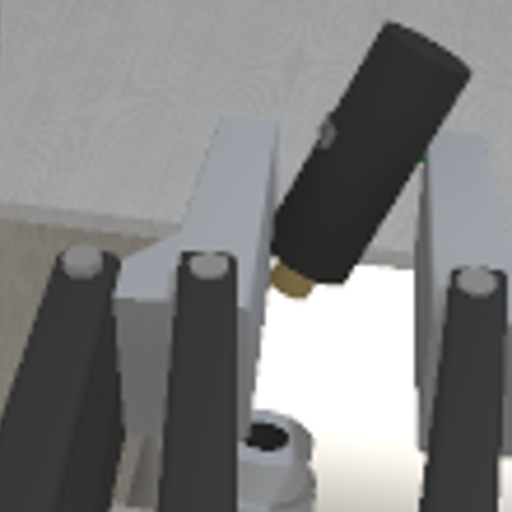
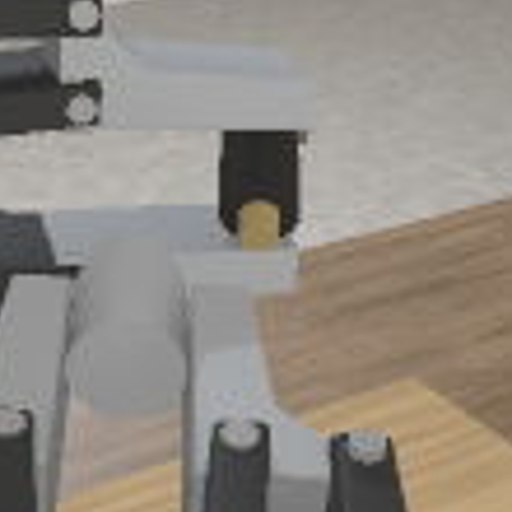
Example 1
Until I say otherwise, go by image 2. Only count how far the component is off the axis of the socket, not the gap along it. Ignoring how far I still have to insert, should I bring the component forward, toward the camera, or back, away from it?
I should bring it forward.
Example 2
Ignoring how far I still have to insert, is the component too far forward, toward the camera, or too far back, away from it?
It's too far back.
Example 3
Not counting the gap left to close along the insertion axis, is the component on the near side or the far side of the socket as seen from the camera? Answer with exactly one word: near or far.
far
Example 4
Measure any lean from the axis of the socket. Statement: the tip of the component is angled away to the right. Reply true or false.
false
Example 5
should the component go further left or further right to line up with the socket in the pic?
further left
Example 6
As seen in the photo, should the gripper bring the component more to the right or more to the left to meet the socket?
It should bring it more to the left.
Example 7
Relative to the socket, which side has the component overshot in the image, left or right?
Right
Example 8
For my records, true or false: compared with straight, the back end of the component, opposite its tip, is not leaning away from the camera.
True
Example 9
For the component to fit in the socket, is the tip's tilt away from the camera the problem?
Yes
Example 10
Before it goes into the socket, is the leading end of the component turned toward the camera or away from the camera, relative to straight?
away
